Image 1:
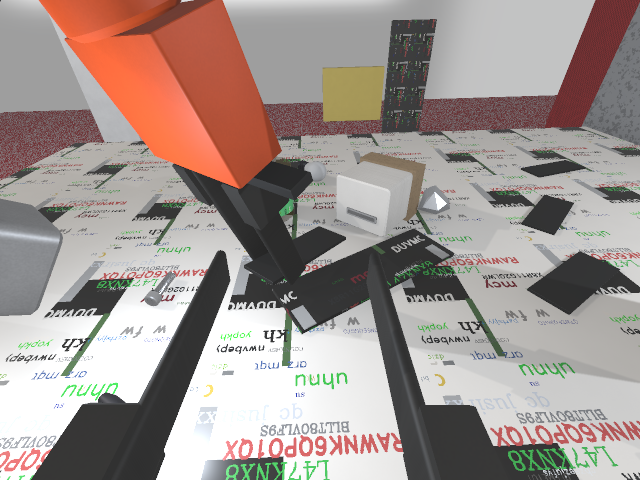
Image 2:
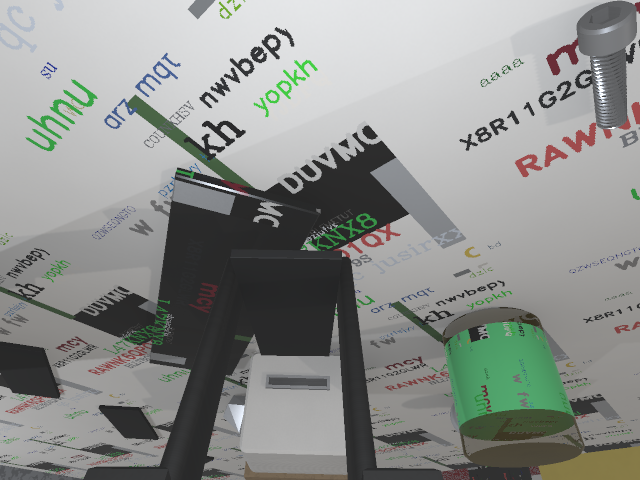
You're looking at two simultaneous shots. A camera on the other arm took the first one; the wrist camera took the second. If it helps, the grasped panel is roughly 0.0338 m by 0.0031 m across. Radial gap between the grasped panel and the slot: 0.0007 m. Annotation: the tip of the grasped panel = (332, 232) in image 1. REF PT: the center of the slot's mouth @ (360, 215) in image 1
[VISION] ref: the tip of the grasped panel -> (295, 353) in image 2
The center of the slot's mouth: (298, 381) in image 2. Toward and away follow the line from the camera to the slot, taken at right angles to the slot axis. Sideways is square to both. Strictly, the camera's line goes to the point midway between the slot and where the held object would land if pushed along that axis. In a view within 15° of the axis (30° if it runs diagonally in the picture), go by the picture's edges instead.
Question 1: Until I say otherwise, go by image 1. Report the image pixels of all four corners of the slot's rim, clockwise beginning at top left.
(347, 209), (374, 218), (374, 222), (347, 212)
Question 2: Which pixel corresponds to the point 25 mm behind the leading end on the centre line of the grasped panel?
(316, 241)
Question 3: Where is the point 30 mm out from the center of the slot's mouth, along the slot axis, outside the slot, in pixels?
(345, 227)
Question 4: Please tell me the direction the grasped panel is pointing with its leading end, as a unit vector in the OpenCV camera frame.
[0.63, -0.36, 0.69]
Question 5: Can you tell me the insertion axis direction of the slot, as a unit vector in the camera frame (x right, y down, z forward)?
[0.63, -0.46, 0.62]
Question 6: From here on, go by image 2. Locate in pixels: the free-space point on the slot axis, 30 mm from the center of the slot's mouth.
(297, 361)
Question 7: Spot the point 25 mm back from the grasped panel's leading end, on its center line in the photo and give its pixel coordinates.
(293, 335)
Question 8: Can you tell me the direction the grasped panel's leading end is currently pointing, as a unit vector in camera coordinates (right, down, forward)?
[-0.02, 0.54, 0.84]
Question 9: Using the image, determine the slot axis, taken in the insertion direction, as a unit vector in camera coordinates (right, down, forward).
[-0.02, 0.64, 0.77]
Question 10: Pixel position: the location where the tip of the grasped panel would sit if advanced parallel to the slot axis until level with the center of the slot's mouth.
(297, 391)
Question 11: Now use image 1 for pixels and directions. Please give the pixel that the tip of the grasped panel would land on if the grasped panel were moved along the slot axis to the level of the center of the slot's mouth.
(361, 211)
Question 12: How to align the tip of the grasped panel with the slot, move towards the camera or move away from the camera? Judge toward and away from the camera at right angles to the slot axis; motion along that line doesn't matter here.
Away
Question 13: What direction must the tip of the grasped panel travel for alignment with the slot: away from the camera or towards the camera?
Away
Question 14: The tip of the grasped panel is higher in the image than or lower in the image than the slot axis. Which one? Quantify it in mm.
3.7 mm higher
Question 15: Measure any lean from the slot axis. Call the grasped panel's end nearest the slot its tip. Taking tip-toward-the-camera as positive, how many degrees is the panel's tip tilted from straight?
-5 degrees
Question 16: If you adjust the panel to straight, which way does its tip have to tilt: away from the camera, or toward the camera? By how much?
Toward the camera, 5 degrees
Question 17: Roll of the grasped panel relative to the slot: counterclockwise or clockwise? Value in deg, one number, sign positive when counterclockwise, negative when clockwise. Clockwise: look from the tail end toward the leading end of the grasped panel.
1
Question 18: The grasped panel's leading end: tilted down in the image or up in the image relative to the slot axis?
Down
